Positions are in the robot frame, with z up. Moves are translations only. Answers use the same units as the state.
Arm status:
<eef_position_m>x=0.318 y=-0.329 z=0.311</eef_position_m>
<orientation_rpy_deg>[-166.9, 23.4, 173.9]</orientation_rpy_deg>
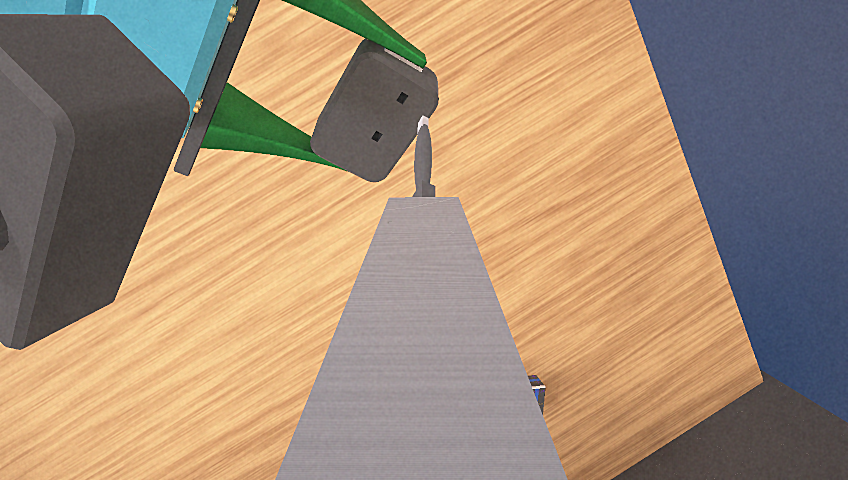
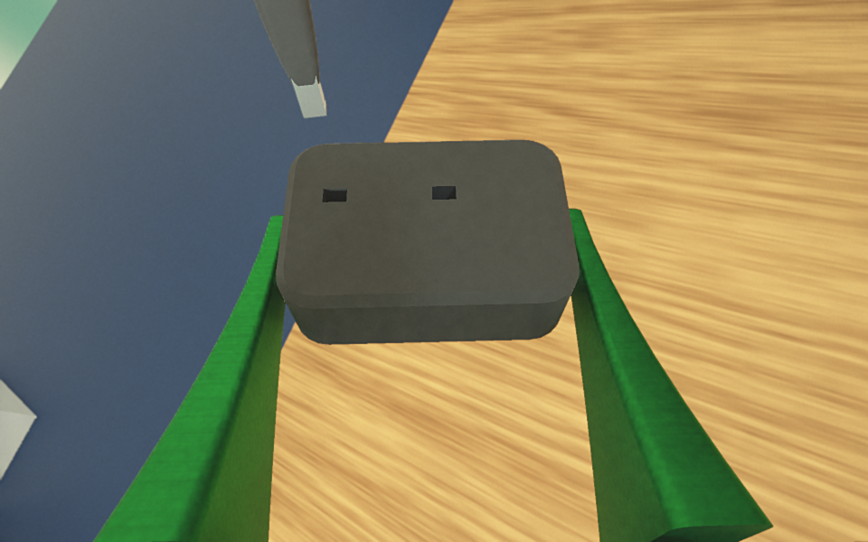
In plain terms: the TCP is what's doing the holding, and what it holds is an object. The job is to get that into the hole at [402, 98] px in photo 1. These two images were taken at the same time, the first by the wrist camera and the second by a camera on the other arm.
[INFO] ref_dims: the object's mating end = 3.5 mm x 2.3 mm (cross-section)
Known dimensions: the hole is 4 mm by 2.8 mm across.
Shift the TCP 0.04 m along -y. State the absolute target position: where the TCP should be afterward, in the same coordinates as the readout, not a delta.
x=0.318 y=-0.369 z=0.311

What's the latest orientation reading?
[-166.9, 23.4, 173.9]
